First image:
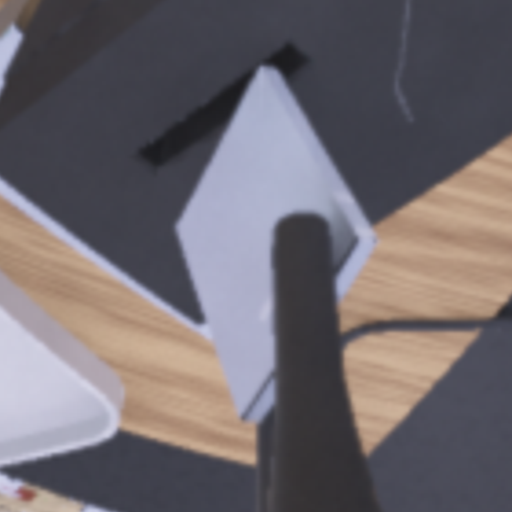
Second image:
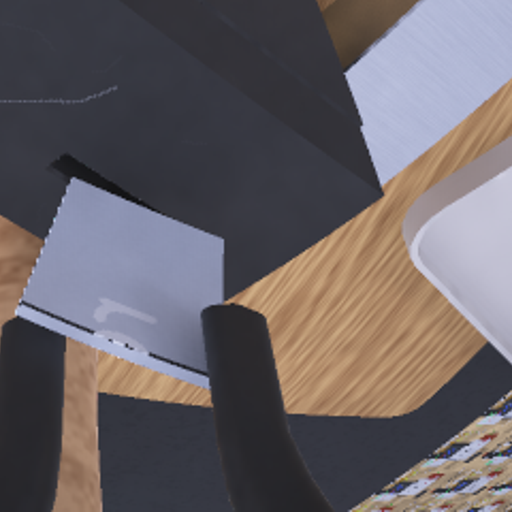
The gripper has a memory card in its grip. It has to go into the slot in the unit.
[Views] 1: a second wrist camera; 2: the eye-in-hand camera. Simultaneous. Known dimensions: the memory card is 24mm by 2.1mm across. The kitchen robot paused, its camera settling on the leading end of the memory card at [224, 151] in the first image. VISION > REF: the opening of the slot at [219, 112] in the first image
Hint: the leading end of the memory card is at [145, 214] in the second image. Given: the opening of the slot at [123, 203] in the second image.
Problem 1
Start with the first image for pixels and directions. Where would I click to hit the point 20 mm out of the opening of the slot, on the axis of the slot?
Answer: [201, 230]
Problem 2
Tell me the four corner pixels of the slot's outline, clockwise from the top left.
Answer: [136, 155], [289, 44], [310, 63], [156, 172]
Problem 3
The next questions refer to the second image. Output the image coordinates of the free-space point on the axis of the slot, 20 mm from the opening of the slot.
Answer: [122, 310]
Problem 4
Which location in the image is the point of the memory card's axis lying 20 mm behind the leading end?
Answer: [130, 291]
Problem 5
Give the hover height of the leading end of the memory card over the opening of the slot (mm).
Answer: 3.2
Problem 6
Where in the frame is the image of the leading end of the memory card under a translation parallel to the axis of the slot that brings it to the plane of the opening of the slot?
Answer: [145, 198]
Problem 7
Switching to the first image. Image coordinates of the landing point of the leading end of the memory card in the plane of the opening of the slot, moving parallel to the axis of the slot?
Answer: [226, 134]
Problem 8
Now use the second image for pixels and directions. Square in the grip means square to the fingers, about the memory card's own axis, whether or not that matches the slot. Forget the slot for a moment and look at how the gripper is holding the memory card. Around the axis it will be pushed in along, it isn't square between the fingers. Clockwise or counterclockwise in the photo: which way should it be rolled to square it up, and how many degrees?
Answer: counterclockwise, 24.3 degrees
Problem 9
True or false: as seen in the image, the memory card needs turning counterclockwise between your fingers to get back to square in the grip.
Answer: True
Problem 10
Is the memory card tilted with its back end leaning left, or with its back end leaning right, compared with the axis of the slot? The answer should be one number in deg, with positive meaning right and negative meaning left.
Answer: -6.3
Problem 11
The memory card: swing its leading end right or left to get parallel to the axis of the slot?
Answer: Left
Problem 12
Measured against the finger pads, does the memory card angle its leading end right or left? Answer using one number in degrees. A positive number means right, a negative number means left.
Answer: +8.1
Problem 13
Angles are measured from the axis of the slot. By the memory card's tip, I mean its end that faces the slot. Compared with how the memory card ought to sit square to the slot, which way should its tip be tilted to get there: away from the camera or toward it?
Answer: Toward it
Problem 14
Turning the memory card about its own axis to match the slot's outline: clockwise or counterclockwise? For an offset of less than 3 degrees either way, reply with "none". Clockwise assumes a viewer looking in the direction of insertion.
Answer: Clockwise
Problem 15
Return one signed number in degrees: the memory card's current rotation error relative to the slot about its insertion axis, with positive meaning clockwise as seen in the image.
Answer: -20.1
